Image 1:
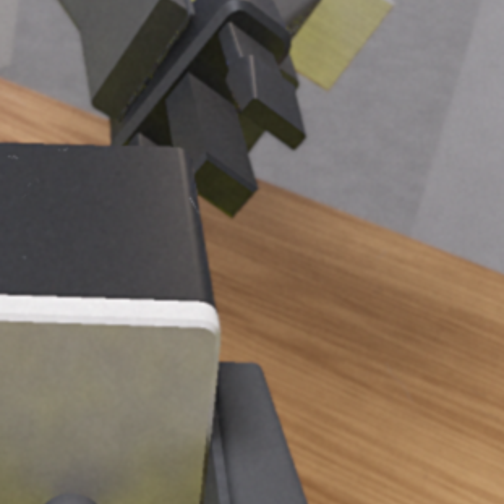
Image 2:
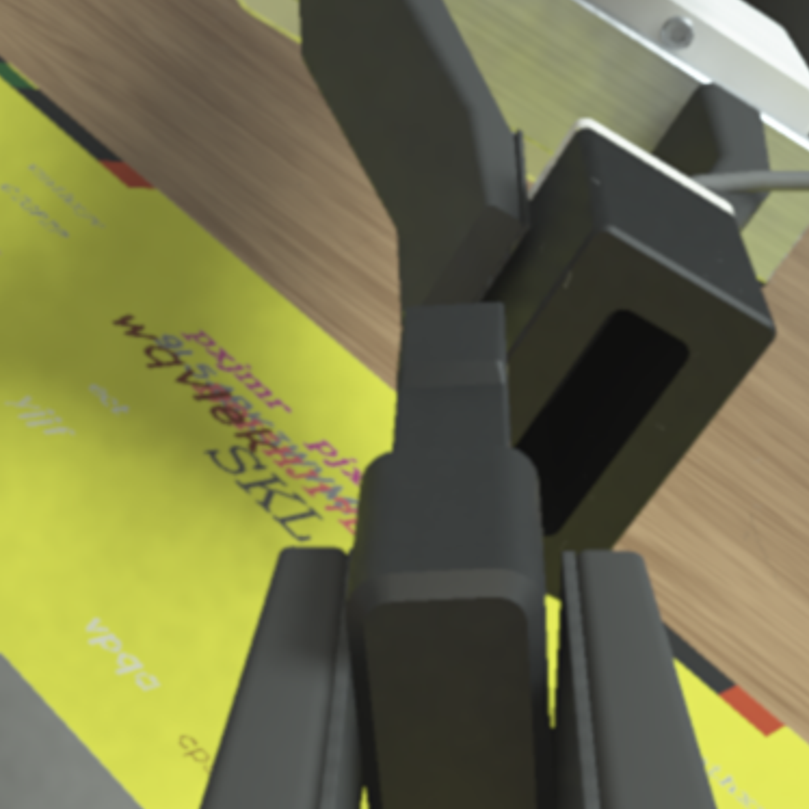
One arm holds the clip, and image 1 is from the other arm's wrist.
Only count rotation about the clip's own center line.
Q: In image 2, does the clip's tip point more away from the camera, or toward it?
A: Away
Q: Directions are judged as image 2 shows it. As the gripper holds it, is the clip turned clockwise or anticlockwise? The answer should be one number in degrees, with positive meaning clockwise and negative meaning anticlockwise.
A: -4.2
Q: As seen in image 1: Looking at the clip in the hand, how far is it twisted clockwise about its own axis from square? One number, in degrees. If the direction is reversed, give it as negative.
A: 4.2
